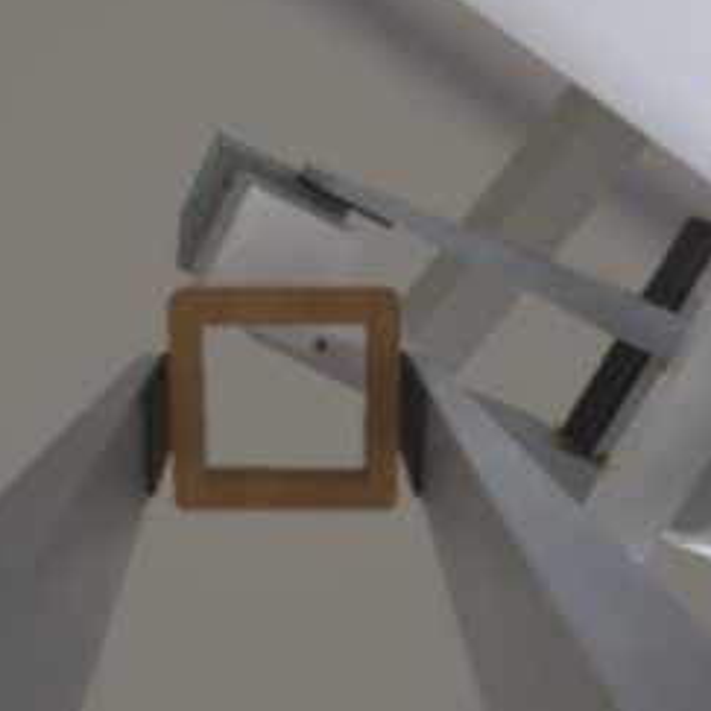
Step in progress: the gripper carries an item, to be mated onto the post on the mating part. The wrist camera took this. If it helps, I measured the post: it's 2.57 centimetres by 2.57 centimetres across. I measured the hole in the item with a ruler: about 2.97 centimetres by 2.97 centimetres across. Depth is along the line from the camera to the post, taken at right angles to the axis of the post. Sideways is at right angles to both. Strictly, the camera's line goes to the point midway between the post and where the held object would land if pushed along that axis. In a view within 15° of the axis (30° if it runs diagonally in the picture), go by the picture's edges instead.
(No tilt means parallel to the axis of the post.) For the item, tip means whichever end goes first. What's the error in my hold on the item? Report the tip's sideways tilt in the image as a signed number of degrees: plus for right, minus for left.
6°
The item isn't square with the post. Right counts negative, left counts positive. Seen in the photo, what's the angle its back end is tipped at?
6°
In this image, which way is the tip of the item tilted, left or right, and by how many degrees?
Right, 6 degrees
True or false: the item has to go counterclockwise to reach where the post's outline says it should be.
False.
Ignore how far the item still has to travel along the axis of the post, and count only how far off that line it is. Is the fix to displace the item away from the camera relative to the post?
No
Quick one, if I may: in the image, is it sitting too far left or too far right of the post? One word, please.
left
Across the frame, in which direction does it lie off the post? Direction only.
left
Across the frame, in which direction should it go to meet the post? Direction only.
right
